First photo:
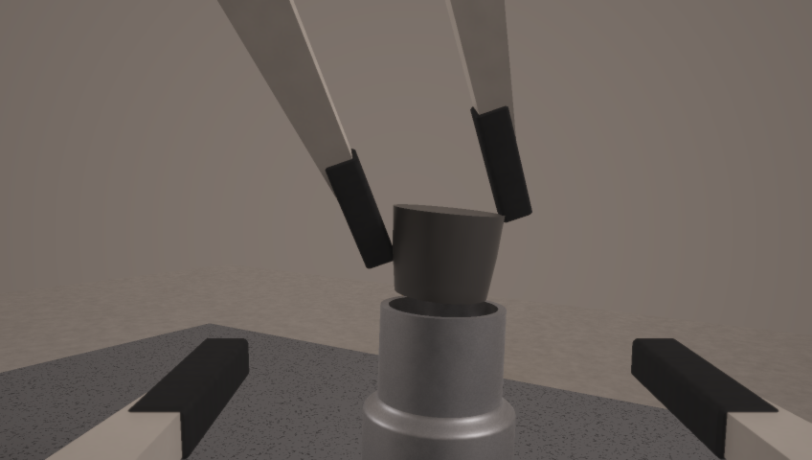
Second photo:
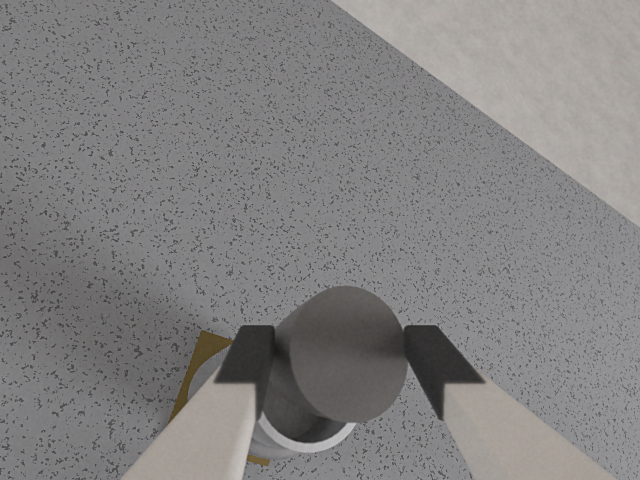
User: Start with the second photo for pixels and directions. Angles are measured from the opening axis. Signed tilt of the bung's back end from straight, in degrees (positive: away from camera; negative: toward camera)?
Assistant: +3°
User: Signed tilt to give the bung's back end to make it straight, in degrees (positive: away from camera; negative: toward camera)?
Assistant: -3°
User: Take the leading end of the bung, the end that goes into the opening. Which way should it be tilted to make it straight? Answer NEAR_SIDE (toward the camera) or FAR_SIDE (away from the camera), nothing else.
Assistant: FAR_SIDE
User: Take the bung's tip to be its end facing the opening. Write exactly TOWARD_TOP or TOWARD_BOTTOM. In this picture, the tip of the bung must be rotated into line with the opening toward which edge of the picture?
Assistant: TOWARD_BOTTOM
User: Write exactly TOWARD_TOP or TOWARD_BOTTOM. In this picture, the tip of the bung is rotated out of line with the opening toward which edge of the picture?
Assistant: TOWARD_TOP
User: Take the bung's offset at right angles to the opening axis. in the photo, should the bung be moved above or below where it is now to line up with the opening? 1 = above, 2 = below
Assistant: 2
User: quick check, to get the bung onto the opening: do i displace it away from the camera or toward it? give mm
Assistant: toward the camera, 1.0 mm
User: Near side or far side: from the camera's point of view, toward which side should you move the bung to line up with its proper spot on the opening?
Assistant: Near side
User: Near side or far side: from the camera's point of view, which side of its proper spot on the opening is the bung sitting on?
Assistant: Far side
